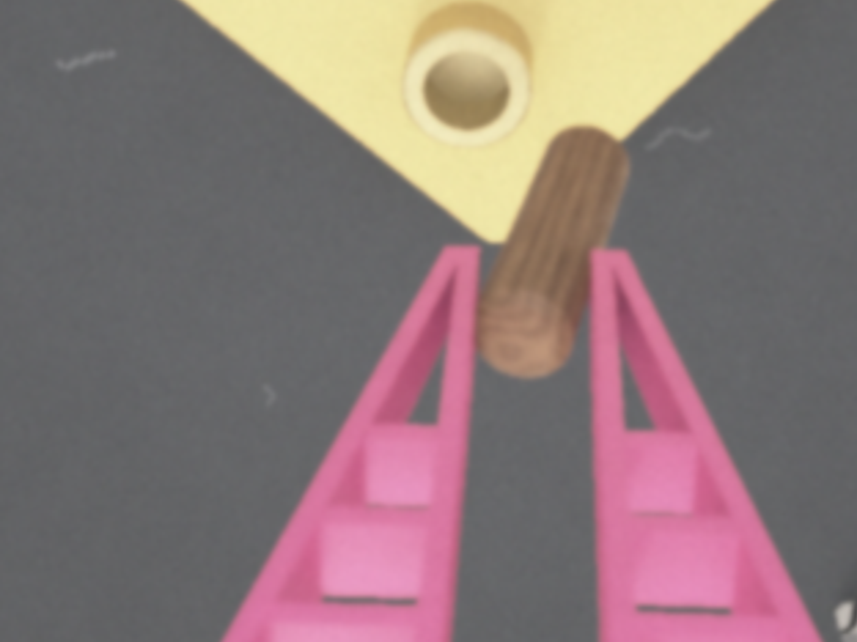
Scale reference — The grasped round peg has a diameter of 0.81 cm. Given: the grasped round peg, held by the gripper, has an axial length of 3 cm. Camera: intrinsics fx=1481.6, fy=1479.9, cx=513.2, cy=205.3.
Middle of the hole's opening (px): (466, 91)
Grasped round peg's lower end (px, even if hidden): (587, 159)
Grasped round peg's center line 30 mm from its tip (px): (519, 336)
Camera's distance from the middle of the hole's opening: 14.9 cm
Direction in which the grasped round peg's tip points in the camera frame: [0.22, -0.48, 0.85]
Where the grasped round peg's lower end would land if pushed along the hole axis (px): (585, 105)
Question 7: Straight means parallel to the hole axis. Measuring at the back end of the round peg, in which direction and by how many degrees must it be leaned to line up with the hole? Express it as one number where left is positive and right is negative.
-11°
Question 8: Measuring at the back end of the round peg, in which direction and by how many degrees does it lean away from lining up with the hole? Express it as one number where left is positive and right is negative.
+11°
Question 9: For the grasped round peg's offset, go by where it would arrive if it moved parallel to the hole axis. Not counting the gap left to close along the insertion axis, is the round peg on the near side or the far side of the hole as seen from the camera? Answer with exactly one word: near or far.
far
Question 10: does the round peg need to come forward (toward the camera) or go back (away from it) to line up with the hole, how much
forward, 1 mm
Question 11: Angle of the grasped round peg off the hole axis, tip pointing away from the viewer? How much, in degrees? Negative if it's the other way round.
0
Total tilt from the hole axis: 11°
